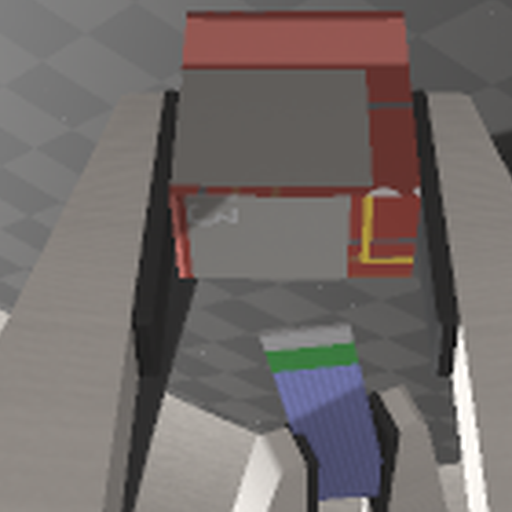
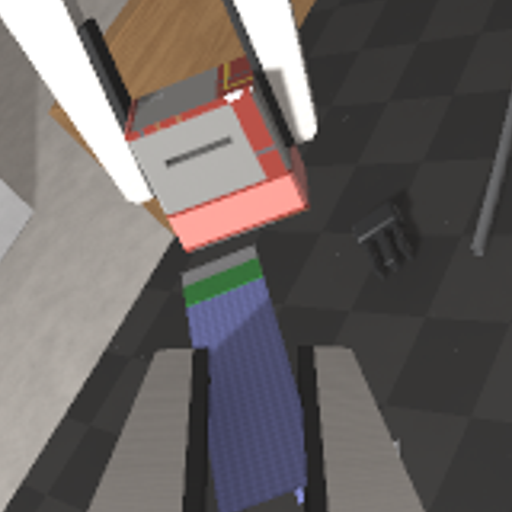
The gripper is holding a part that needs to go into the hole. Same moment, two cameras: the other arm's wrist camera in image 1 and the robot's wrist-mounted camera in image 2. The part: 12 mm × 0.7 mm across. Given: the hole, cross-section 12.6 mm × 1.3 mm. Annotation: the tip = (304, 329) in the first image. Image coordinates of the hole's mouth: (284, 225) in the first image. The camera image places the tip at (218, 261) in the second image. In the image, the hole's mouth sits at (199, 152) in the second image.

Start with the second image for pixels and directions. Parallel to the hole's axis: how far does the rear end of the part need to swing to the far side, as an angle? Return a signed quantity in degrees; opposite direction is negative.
5
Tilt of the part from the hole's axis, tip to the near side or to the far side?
far side
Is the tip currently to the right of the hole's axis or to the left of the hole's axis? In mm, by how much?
4.2 mm right
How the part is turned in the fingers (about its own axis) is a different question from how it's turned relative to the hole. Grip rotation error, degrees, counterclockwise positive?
+21°
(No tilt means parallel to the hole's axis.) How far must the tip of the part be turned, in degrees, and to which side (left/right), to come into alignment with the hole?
7 degrees, right
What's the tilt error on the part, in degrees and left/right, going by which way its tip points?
7° left
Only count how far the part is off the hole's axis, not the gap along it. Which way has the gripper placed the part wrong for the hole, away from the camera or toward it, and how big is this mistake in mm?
Away from the camera, 2.8 mm.
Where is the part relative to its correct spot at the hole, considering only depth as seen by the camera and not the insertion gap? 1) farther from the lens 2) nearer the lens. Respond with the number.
1
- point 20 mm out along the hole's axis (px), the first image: (285, 316)
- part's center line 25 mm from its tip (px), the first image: (329, 415)
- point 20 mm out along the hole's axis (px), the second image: (194, 209)
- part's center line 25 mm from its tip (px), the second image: (237, 349)
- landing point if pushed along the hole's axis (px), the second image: (222, 167)
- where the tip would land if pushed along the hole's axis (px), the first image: (306, 195)
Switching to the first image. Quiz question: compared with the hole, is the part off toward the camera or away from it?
Away from it
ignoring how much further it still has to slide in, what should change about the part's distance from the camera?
make it closer
